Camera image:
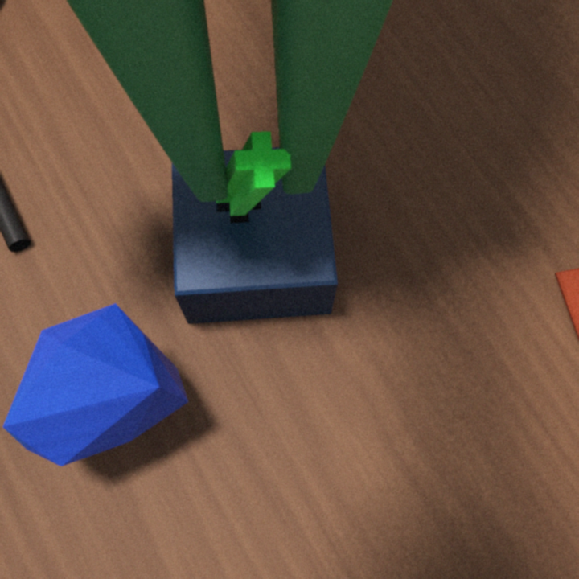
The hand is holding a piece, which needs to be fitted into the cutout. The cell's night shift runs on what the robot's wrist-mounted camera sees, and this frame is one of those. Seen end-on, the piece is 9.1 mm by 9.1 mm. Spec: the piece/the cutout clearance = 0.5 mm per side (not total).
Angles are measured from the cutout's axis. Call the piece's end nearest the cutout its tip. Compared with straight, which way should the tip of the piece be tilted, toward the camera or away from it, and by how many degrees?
Toward the camera, 20°
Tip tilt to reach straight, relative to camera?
20° toward the camera.
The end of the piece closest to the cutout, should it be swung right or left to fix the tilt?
It should be swung right.
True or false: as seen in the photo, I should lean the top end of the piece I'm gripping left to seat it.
True
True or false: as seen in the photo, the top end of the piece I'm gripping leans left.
False
